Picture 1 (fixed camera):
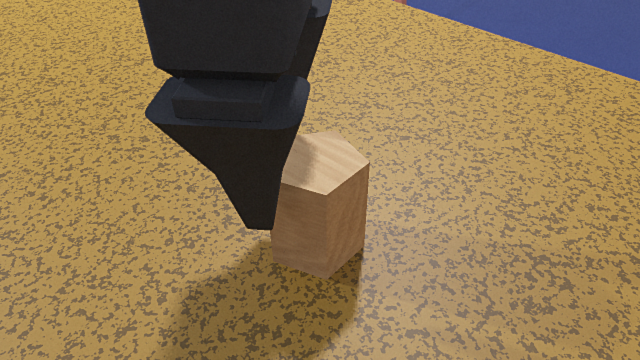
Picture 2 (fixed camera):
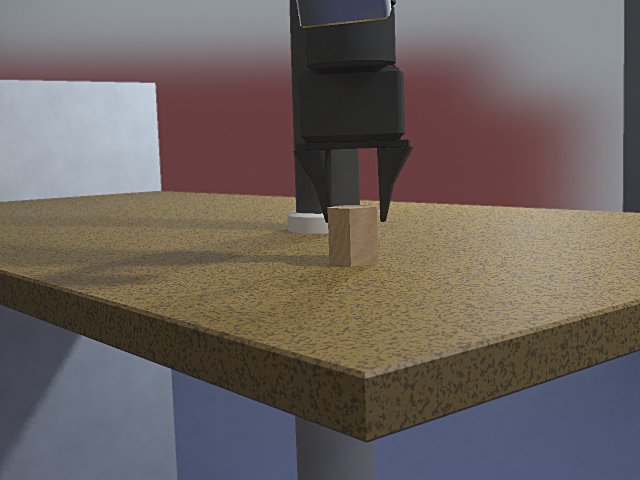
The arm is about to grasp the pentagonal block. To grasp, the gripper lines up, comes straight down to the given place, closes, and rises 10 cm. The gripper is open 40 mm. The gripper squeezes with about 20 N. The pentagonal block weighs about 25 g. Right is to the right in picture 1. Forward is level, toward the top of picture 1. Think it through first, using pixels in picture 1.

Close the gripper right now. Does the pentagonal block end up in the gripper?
Open fingertips: (261, 223) and (280, 154)
Their height above the table: 30 mm
Way in: clear.
The fingers overlap it by 14 mm from their tips.
Width at the pads: 26 mm
Once gripped, the pads press on it about 20° from head-on.
Weight: about 25 g
Center of mass: (315, 203), 15 mm horizontally from the middle of where it's gripped
The pads can hold that.
Answer: Yes
